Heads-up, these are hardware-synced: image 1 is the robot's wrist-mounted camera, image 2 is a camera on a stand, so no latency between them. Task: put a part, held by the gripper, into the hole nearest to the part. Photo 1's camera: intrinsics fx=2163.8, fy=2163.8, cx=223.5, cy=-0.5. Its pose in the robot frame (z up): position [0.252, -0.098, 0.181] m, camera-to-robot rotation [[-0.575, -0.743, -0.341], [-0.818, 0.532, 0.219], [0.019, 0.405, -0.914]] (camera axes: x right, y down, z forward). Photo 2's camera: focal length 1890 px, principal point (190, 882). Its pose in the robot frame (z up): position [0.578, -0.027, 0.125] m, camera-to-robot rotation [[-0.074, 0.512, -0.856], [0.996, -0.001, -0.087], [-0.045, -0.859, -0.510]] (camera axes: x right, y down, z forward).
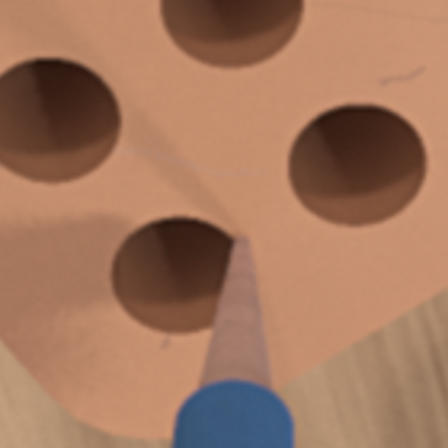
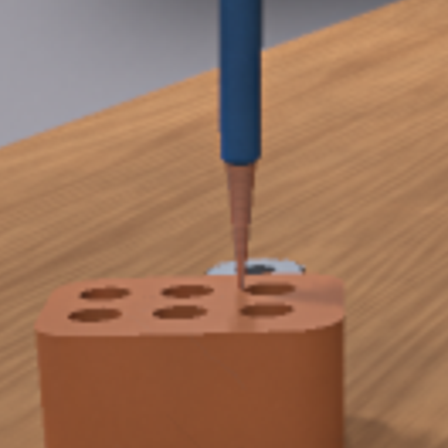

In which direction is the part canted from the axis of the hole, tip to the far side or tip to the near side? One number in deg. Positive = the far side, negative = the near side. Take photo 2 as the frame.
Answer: +2

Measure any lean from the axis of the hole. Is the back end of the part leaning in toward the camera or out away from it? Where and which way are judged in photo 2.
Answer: toward

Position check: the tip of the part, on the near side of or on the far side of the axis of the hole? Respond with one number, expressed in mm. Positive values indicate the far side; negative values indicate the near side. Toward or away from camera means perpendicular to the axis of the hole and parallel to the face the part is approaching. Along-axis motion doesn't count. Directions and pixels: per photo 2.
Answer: +0.6

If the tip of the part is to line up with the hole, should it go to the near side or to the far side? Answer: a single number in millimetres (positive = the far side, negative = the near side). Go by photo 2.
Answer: -0.6

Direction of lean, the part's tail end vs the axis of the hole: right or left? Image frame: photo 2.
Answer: right
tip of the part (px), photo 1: (242, 242)
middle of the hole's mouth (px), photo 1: (179, 276)
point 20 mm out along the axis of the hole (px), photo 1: (179, 420)
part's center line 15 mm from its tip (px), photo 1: (238, 343)
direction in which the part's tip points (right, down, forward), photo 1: [0.03, -0.39, 0.92]
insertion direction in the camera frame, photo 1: [-0.02, -0.41, 0.91]
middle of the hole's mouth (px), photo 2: (269, 289)
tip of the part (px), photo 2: (241, 288)
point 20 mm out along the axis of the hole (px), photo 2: (267, 188)
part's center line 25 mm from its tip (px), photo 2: (240, 163)
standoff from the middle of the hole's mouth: 0.2 mm
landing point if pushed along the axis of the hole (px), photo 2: (241, 289)
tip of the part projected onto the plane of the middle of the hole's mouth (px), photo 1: (242, 241)

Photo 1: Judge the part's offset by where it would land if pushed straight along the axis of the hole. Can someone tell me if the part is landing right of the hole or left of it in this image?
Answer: It's landing right of it.

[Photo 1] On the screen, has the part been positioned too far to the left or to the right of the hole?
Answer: It has been positioned too far to the right.
